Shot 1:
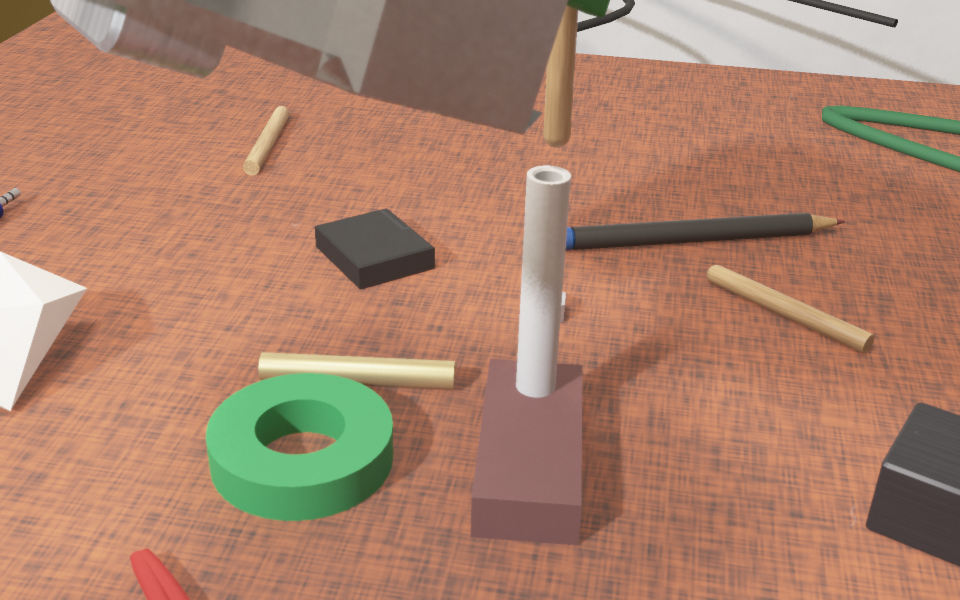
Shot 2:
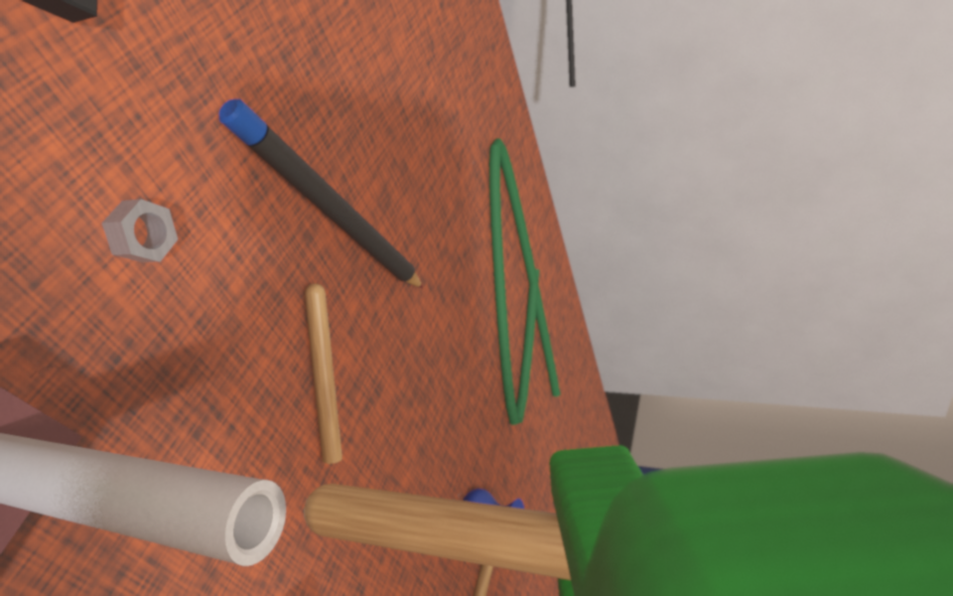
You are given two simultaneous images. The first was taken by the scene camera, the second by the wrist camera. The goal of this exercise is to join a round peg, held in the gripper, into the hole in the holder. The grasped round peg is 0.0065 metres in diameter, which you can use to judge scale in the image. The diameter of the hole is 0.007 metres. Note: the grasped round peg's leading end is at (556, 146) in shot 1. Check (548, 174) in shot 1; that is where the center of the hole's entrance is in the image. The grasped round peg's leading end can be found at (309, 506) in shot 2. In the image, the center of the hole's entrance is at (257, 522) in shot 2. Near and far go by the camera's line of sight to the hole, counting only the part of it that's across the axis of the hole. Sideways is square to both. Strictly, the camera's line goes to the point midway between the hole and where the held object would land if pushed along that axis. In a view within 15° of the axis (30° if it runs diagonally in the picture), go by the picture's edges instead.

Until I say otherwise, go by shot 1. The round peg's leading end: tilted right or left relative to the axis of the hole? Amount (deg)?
right, 1°
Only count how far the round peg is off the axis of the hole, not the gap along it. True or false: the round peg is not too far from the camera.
False
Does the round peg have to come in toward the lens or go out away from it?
in
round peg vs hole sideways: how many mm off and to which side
1.4 mm, right
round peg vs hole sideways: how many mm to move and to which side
1.4 mm, left
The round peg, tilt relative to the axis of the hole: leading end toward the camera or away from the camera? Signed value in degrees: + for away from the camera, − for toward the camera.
-2
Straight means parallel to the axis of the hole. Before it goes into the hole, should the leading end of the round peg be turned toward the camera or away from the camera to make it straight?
away
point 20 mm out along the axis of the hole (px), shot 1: (553, 96)
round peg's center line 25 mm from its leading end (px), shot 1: (562, 45)
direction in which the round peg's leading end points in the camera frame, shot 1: [-0.02, 0.87, 0.50]
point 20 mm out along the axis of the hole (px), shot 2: (386, 550)
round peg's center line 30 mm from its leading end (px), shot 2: (523, 539)
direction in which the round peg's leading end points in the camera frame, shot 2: [-0.91, 0.02, 0.41]
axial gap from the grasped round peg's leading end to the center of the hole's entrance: 5.9 mm
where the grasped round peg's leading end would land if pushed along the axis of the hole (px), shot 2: (275, 500)
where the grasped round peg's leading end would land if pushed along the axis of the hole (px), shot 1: (555, 168)
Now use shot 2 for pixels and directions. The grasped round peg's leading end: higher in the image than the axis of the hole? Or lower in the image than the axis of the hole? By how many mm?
higher, 3.1 mm
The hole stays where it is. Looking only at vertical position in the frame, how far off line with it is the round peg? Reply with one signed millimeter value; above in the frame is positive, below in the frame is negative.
+3.1 mm
